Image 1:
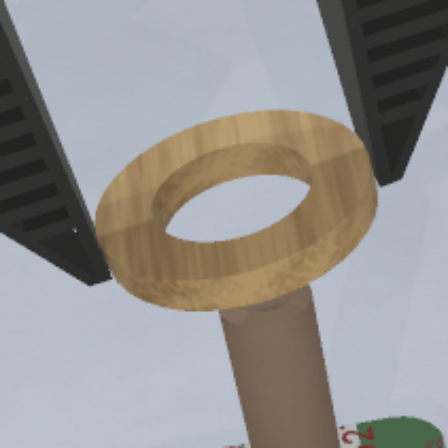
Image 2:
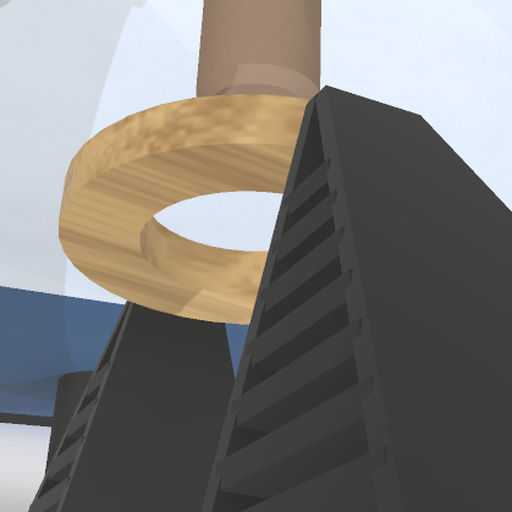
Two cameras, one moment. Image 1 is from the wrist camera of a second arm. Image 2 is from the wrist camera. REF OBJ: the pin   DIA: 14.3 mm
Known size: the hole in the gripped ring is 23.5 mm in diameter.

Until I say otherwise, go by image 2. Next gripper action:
Tilt the gripped ring's tail end 6° farther from the camera, pivoting on its leading end. Then slide it straight on.
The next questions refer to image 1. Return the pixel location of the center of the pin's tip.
(262, 289)
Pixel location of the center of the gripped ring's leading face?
(242, 223)
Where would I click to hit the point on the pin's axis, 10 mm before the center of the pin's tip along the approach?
(250, 232)
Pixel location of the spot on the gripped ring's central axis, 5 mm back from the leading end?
(233, 194)
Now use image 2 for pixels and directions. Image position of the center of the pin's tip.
(257, 108)
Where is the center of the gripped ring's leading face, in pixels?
(253, 201)
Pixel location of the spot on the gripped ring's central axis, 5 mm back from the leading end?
(252, 243)
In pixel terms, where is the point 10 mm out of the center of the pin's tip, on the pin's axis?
(253, 188)
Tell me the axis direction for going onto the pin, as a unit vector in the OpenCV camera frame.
[0.06, -0.86, 0.51]
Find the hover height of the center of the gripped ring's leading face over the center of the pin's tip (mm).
12
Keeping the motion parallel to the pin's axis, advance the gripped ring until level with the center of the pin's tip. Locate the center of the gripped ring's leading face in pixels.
(257, 104)
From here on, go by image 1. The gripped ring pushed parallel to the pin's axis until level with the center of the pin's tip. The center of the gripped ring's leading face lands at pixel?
(257, 292)
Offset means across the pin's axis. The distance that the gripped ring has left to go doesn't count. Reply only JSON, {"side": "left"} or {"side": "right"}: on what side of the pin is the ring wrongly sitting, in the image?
{"side": "left"}
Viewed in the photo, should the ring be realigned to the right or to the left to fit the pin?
Right
